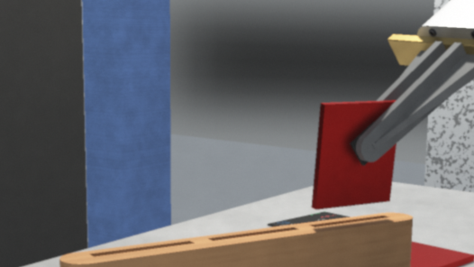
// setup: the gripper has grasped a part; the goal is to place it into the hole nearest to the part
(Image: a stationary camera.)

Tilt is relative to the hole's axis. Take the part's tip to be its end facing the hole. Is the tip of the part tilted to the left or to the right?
The tip is tilted to the left.
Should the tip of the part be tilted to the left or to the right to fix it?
The tip should be tilted to the right.
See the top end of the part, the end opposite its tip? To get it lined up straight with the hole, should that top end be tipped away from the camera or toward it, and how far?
Away from the camera, 4 degrees.
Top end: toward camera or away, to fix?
away
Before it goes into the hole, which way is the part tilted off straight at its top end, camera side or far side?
Camera side
